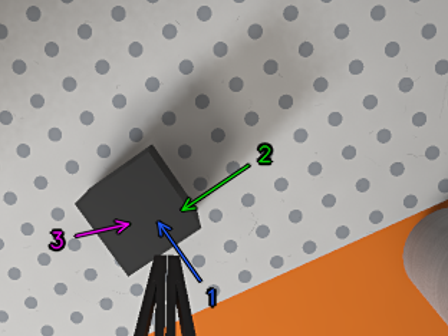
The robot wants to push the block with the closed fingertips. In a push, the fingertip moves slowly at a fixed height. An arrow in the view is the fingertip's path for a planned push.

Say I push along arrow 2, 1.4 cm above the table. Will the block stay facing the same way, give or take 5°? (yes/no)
no
